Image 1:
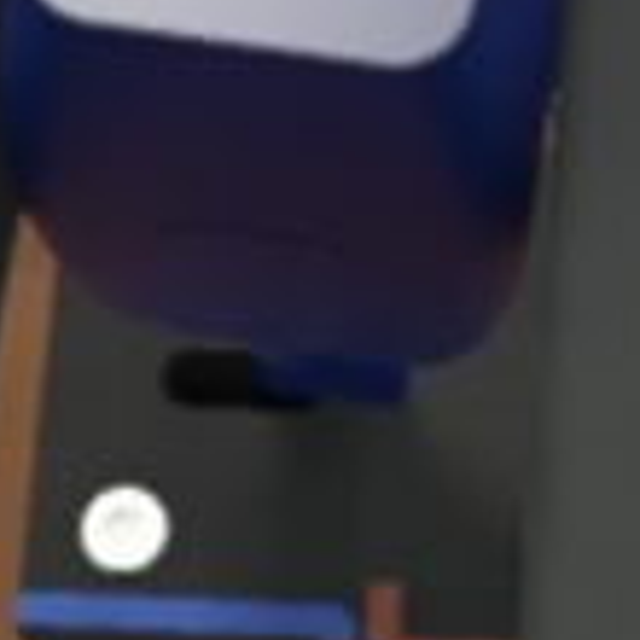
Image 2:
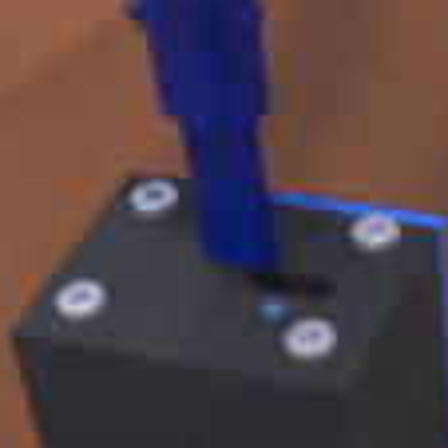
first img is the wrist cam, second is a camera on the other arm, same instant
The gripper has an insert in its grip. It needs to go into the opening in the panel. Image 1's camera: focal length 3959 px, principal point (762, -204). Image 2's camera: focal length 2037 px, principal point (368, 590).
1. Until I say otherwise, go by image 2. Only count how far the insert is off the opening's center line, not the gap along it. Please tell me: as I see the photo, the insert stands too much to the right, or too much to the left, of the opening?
Too much to the left

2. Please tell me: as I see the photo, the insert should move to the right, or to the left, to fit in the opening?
To the right

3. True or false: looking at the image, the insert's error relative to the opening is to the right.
False

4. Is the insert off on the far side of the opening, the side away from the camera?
Yes

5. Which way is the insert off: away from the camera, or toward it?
away

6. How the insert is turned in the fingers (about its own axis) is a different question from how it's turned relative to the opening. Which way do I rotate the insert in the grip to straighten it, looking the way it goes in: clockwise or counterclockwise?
counterclockwise

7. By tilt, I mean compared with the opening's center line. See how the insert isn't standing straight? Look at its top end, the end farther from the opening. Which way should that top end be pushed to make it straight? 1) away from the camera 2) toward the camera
2

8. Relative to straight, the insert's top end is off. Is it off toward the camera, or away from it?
away

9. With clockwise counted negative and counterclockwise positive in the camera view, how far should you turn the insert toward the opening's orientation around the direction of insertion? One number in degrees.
+5°

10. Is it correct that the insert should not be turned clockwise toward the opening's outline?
Yes
